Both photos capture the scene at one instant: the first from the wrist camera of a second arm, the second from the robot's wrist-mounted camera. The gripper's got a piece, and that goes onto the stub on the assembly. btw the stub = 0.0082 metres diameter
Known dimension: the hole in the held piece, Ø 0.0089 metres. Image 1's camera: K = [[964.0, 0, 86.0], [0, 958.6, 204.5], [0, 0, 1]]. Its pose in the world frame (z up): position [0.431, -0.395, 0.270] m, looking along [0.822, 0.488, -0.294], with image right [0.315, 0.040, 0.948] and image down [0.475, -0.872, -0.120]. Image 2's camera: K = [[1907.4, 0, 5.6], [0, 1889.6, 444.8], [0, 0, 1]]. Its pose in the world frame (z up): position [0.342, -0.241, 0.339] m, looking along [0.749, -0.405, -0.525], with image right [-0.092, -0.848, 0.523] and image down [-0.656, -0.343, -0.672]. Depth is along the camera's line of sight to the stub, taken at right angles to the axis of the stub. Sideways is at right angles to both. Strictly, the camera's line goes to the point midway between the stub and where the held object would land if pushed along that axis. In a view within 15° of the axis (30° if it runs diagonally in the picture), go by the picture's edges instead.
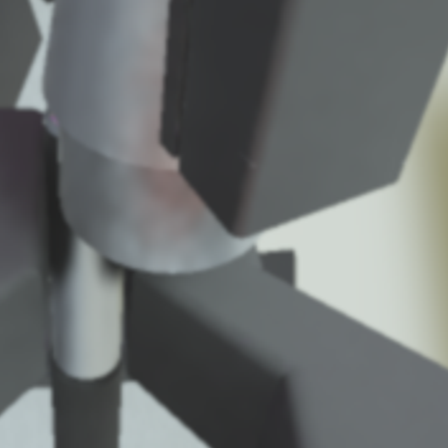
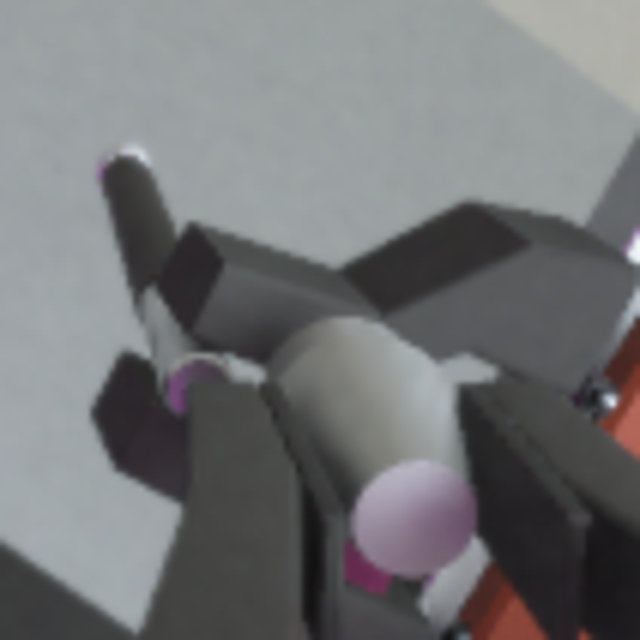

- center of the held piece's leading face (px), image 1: (165, 196)
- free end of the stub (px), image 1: (86, 110)
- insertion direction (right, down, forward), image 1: [0.00, 0.71, 0.70]
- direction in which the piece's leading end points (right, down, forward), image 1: [0.00, 0.71, 0.70]
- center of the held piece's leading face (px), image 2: (340, 393)
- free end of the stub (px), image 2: (199, 388)
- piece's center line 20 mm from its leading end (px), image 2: (373, 449)
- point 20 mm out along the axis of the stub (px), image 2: (218, 443)
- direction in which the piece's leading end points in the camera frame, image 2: [0.00, -0.31, 0.95]
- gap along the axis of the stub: 0.19 cm
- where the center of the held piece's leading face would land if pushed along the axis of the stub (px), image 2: (337, 388)
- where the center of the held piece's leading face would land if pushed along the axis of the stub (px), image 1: (164, 212)

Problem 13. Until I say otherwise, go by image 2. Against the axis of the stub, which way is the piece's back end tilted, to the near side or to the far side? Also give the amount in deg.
0°

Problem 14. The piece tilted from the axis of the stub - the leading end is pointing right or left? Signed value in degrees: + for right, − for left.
0

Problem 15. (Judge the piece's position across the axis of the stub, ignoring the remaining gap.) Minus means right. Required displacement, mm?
13.8 mm

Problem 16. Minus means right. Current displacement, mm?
-13.8 mm
